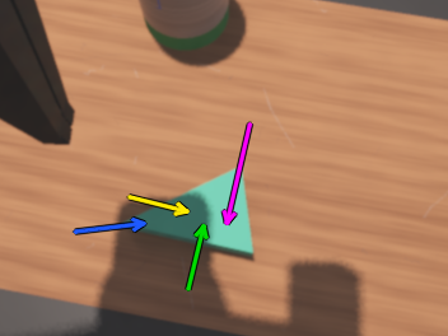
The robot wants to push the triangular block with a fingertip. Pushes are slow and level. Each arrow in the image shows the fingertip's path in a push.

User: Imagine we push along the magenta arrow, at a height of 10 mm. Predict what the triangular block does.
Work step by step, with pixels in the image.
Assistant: The push goes from (249, 124) to (227, 222).
In the image, it goes mostly down.
The center of mass is at (206, 216).
The push's line passes right of the center of mass.
Pushing down, right of the center of mass, turns it clockwise.
Answer: It slides, and turns clockwise by about 45° (seen from above).
